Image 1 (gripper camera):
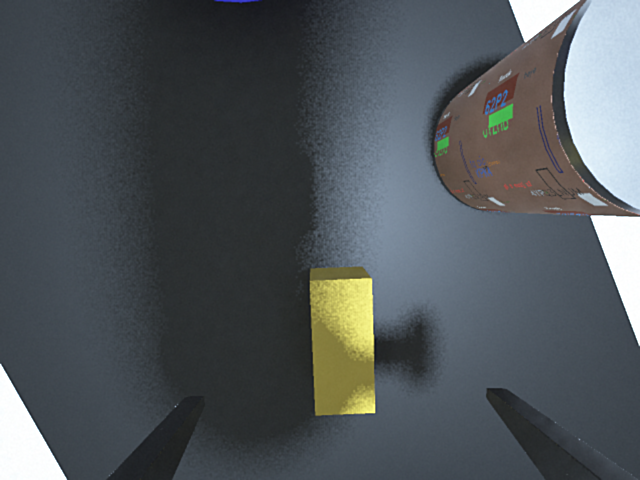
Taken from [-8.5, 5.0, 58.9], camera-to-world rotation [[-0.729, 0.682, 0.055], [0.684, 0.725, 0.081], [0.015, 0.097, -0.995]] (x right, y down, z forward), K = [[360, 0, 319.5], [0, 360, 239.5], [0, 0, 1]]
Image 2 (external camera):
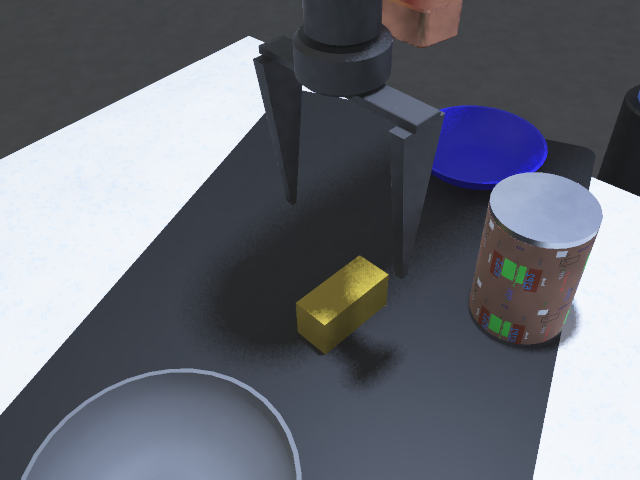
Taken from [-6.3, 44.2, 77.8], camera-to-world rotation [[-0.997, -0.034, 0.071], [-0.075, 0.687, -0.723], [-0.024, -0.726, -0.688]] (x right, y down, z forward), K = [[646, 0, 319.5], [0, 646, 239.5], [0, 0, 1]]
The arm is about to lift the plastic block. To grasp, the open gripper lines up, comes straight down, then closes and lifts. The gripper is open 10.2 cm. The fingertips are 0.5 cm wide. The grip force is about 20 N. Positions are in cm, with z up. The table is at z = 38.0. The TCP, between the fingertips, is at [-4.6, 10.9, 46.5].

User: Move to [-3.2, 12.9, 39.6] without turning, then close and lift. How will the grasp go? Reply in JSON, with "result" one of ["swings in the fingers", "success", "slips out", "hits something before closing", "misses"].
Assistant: {"result": "success"}

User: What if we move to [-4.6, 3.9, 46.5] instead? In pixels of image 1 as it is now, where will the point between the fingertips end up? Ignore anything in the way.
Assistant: [210, 258]
